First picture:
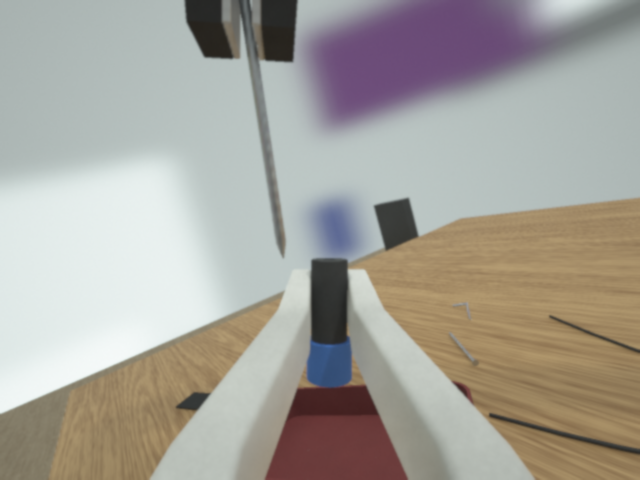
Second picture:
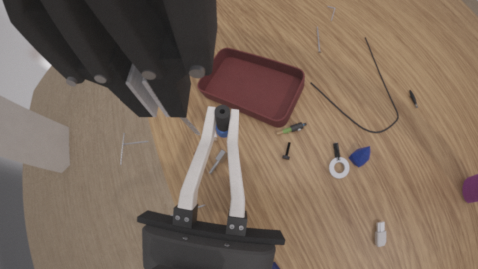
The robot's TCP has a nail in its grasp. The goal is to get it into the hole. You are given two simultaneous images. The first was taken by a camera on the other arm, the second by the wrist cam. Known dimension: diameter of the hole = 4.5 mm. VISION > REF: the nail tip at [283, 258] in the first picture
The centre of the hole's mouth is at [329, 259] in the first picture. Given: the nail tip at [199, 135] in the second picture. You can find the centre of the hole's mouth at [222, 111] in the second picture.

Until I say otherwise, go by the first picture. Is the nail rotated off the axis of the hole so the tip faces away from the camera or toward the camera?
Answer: Away

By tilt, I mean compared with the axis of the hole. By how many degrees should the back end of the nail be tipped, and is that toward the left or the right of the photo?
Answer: 8°, toward the right.

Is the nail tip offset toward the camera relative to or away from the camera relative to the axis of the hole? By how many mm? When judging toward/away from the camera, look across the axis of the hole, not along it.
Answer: Toward, 23.1 mm

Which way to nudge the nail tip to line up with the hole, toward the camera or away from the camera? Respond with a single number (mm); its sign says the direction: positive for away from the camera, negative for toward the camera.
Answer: 23.1

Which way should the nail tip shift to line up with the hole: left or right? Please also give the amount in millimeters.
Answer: Right, 14.3 mm

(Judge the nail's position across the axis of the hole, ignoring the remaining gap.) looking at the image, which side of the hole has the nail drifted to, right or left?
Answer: left
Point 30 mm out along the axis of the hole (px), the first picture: [329, 172]
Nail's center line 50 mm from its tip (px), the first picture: [255, 74]
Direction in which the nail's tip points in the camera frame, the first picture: [0.14, 0.99, 0.09]
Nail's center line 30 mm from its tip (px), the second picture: [185, 120]
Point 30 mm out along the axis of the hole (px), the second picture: [220, 90]
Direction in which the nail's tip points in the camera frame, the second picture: [0.11, 0.30, 0.95]
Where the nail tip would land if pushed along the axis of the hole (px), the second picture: [200, 136]
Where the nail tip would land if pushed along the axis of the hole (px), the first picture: [283, 266]
